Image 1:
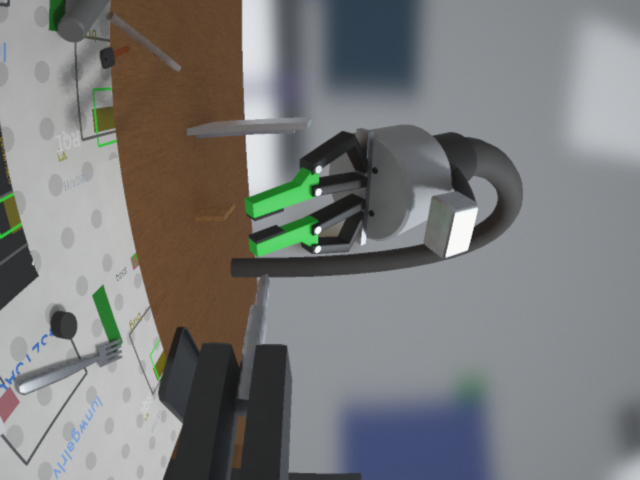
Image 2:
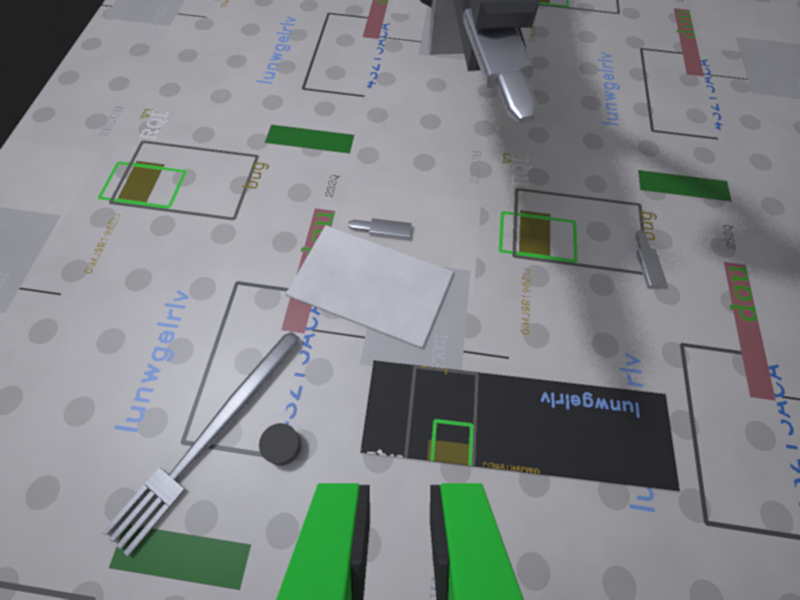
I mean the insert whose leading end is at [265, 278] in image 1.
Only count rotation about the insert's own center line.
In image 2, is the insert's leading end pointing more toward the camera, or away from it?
Toward
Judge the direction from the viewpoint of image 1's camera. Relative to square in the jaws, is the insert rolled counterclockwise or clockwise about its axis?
Clockwise
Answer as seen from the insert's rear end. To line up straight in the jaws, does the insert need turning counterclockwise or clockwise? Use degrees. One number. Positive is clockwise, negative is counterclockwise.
-8
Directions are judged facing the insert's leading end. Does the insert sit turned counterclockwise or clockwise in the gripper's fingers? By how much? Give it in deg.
Counterclockwise, 8°
